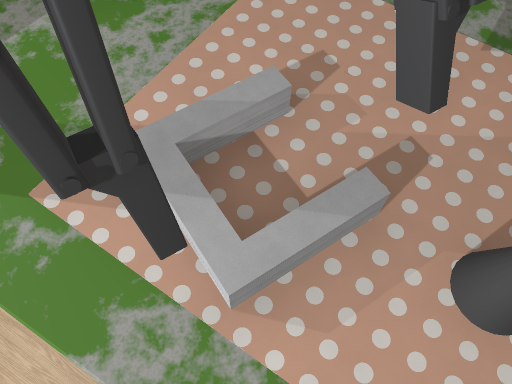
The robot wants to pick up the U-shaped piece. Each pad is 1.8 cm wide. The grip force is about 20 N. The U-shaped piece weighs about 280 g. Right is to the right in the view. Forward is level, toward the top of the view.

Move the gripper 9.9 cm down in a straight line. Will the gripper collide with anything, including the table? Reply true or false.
false
